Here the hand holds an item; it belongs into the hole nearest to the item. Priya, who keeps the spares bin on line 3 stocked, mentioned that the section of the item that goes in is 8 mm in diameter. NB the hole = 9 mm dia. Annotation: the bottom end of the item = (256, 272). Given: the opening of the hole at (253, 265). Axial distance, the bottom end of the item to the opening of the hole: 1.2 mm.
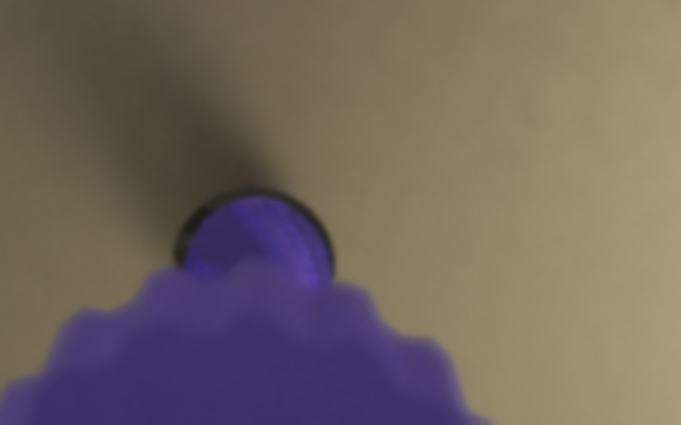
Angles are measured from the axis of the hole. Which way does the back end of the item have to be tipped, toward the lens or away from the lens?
Away from the lens
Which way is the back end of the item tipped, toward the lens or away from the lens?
Toward the lens
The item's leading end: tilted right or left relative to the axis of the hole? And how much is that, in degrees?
right, 1.4 deg
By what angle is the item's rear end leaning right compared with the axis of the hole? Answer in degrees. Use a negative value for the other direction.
-1.4
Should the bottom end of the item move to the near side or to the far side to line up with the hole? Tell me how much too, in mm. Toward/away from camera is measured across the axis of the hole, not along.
0 mm
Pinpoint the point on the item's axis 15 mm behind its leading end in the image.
(251, 374)
